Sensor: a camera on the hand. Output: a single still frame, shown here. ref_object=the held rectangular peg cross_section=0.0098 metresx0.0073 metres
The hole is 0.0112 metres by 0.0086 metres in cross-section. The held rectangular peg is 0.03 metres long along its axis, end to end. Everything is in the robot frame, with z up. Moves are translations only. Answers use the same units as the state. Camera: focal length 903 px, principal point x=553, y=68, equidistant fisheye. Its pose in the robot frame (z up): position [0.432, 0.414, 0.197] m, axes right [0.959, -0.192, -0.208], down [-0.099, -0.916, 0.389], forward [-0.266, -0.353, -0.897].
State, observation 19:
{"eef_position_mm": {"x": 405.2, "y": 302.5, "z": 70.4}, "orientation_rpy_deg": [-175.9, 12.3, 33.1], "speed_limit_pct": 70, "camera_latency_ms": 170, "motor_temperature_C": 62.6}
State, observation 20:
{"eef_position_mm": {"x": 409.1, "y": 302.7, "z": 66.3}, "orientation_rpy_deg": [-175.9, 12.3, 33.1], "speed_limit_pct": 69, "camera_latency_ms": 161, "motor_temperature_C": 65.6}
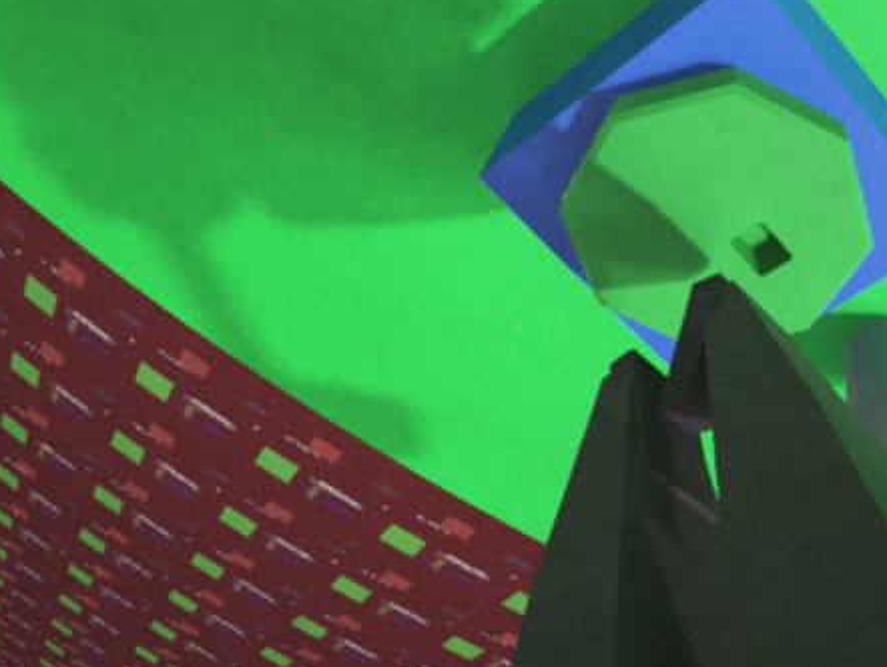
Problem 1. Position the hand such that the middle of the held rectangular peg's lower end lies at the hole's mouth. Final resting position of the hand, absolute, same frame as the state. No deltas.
{"x": 416.9, "y": 304.5, "z": 55.5}
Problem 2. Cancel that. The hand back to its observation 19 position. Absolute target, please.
{"x": 405.2, "y": 302.5, "z": 70.4}
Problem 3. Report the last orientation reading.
[-175.9, 12.3, 33.1]
